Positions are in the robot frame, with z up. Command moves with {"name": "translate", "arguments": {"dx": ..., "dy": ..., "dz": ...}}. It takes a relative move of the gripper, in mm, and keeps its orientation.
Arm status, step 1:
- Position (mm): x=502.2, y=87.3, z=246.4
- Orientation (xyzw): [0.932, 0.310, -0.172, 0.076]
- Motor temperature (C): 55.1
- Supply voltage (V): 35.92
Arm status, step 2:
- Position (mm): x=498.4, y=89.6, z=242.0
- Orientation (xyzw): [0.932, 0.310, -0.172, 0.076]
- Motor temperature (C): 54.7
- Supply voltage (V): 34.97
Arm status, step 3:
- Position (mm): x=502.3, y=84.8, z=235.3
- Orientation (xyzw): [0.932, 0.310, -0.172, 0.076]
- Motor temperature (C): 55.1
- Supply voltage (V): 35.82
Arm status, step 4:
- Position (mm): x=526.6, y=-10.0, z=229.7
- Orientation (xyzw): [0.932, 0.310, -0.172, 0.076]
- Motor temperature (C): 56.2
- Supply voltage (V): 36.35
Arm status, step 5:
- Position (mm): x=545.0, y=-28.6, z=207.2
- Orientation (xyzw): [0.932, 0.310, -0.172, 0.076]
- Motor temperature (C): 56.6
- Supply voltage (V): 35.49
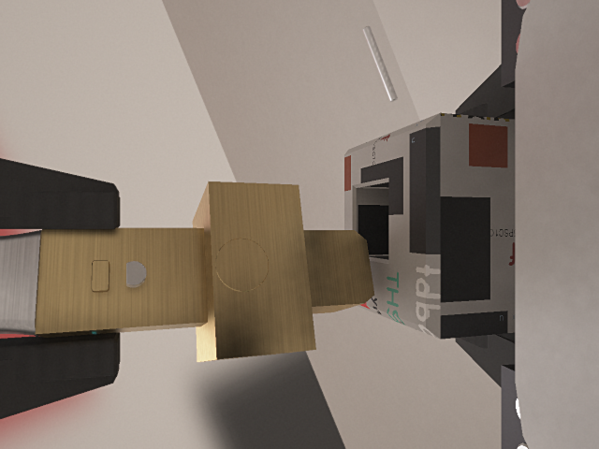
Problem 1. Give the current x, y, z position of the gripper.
x=545.0, y=-28.6, z=207.2

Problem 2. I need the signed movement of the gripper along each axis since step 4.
x=18.4, y=-18.6, z=-22.5

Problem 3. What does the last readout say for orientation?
[0.932, 0.310, -0.172, 0.076]
